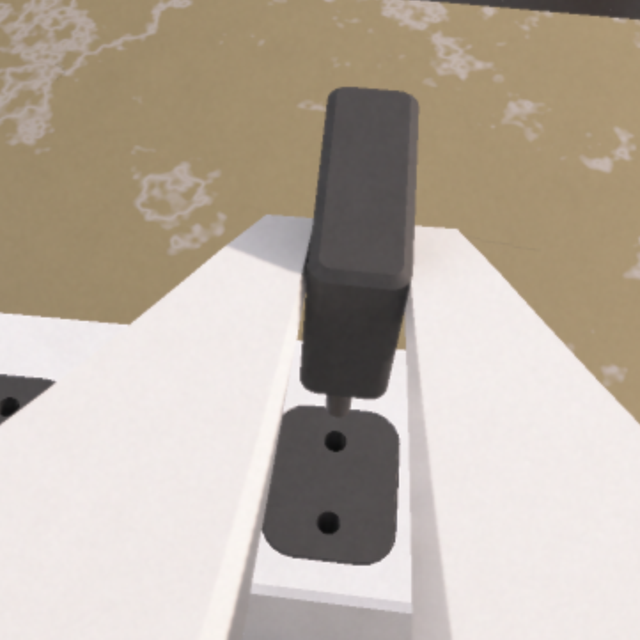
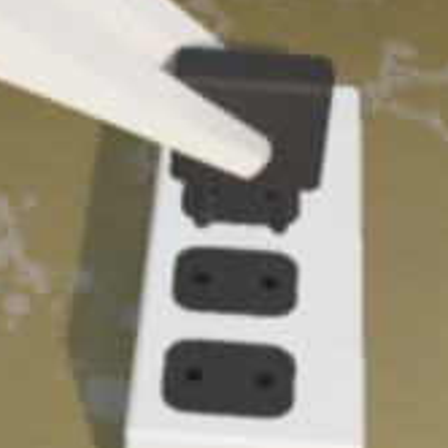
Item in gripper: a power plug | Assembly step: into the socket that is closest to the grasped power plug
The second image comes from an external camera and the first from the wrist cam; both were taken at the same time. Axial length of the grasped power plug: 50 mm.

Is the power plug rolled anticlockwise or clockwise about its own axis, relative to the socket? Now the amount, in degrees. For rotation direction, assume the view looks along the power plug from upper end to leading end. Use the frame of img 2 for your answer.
0°

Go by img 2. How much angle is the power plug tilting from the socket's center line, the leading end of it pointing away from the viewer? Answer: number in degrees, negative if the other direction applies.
2
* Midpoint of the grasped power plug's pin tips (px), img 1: [341, 359]
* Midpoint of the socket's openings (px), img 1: [332, 481]
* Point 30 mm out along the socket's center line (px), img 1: [336, 417]
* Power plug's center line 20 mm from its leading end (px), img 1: [350, 295]
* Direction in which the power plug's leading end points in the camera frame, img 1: [0.01, 0.62, 0.79]
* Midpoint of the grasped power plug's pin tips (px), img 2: [240, 227]
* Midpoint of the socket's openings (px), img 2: [228, 377]
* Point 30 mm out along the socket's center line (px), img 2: [235, 294]
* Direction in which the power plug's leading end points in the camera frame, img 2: [-0.04, 0.71, 0.71]
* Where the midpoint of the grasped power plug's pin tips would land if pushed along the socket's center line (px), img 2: [228, 378]
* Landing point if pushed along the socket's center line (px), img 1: [333, 481]
